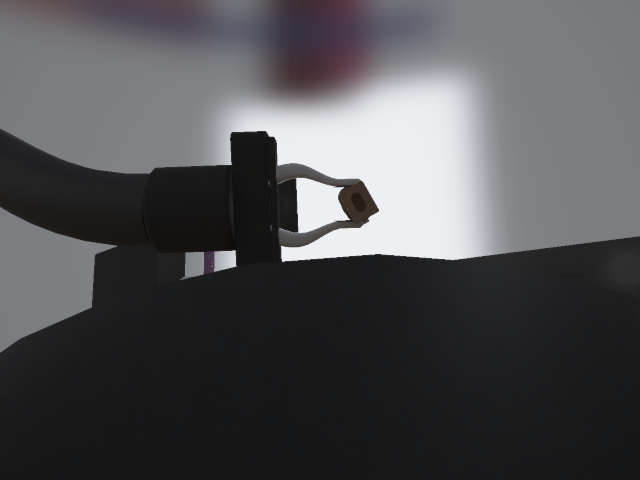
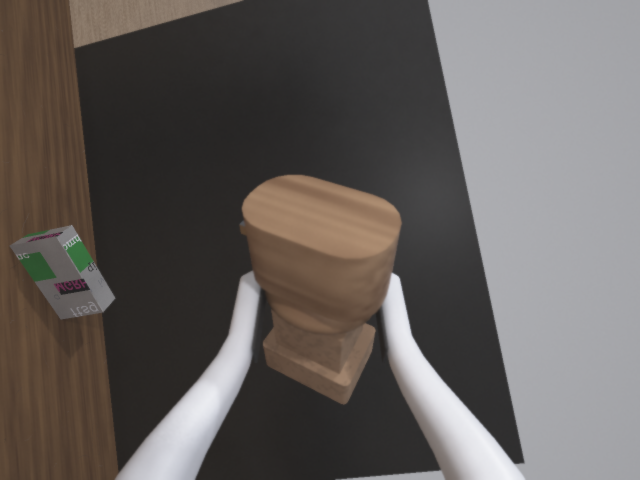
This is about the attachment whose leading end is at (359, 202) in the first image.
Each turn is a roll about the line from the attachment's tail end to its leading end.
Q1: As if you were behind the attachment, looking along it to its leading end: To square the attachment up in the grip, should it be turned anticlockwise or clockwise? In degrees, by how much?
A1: Anticlockwise, 28°
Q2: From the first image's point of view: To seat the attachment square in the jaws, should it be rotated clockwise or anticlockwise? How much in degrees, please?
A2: Clockwise, 28°
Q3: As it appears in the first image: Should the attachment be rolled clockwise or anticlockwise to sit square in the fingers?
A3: Clockwise
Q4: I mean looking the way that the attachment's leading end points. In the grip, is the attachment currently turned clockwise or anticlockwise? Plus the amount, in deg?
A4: Clockwise, 28°
